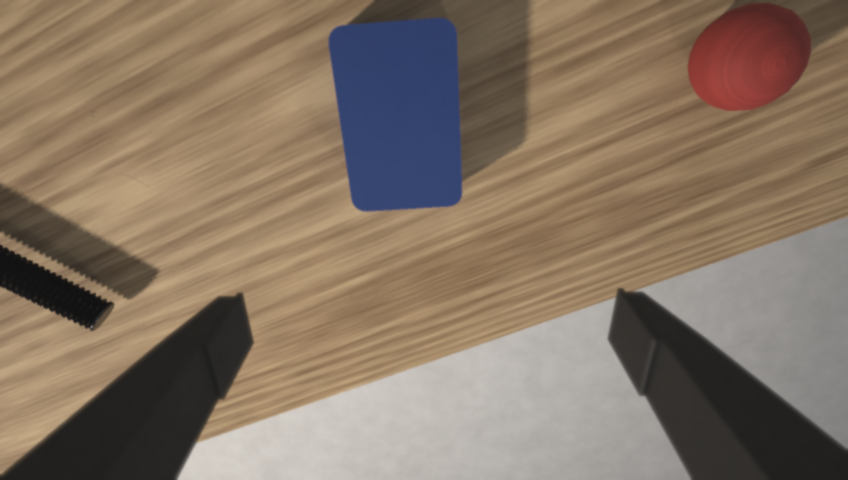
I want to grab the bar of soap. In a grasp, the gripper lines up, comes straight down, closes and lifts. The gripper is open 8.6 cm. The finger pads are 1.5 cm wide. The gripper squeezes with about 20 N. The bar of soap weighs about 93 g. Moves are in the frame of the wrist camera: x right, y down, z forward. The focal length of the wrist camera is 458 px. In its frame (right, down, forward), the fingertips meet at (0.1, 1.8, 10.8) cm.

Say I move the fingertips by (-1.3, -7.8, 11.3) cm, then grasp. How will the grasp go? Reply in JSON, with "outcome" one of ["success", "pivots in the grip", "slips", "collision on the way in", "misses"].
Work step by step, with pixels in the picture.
Open fingertips: (311, 118) and (488, 115)
Their height above the table: 1.2 cm
Way in: clear.
The fingers overlap it by 1.3 cm from their tips.
Width at the pads: 5.5 cm
Once gripped, the pads press on it head-on.
Weight: about 93 g
Center of mass: (401, 118), 0.1 cm horizontally from the middle of where it's gripped
The pads can hold that.
Answer: {"outcome": "success"}
